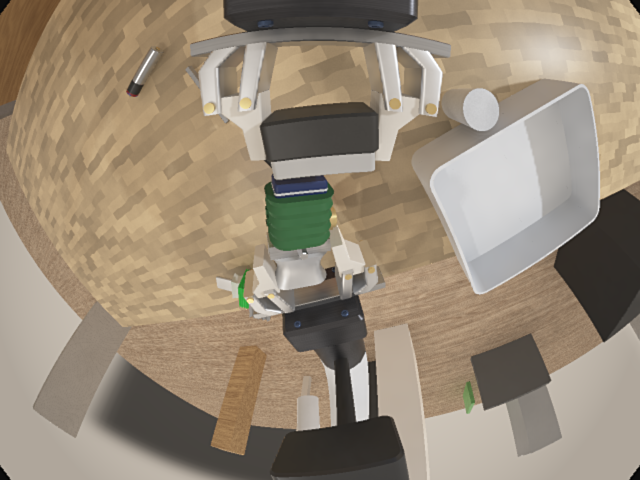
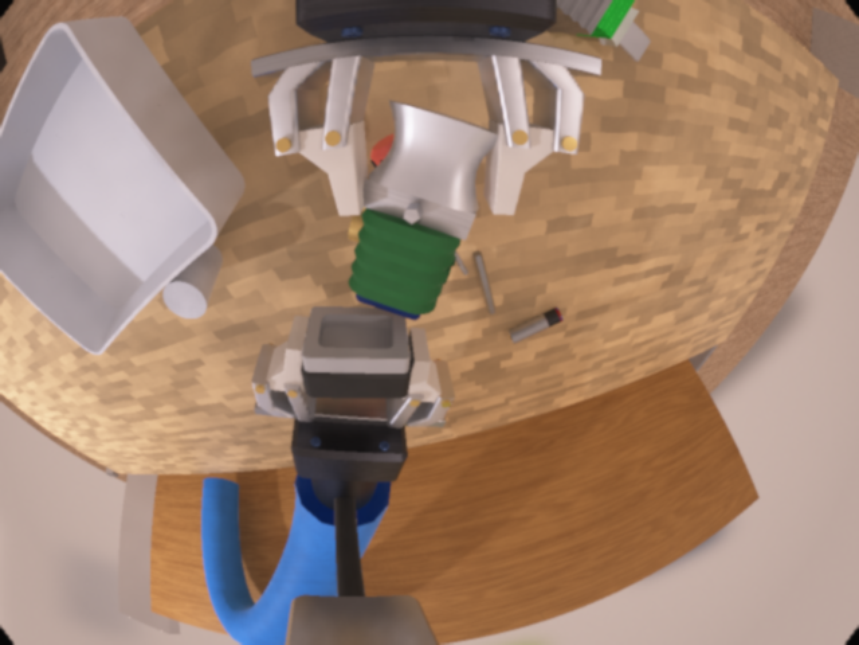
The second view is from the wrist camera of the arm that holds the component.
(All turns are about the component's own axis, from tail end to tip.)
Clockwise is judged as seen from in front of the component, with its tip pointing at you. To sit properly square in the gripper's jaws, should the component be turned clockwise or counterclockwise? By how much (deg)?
clockwise, 10 deg
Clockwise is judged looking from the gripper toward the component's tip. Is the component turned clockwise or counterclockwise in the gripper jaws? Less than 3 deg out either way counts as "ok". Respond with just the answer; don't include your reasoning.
clockwise
